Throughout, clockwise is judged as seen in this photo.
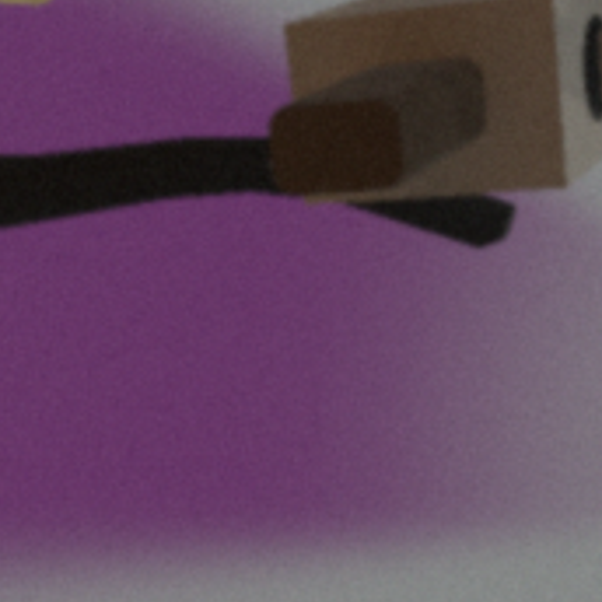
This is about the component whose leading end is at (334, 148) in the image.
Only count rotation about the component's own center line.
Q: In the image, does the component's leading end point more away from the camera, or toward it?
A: Toward
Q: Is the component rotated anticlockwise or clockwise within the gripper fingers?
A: Anticlockwise
